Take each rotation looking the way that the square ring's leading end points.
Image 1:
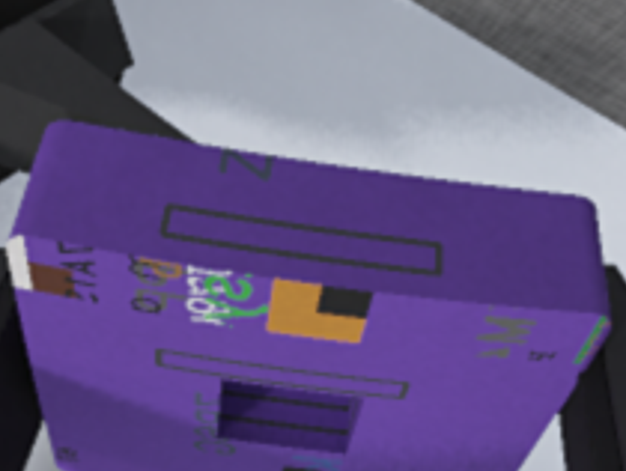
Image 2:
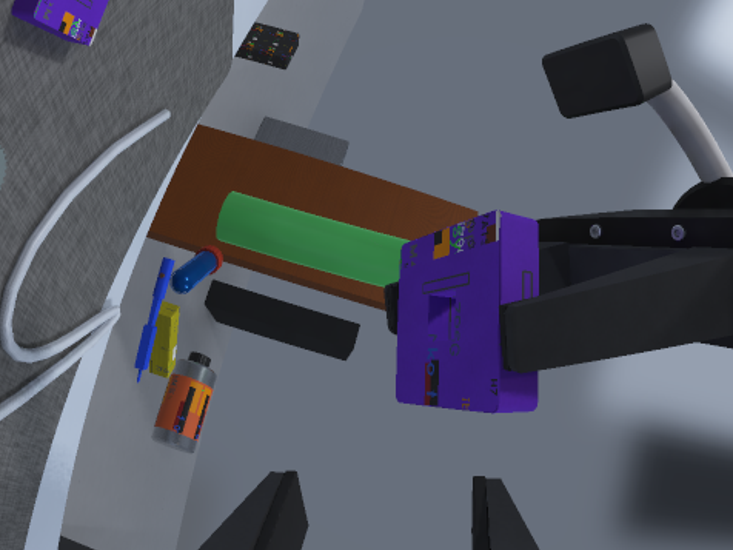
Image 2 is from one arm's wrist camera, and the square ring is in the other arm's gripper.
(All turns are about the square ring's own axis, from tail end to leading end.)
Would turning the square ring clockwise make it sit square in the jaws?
No
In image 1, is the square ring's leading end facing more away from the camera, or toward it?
Away
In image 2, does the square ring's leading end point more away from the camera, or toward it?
Toward
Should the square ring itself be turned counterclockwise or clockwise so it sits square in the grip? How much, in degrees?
Counterclockwise, 11°
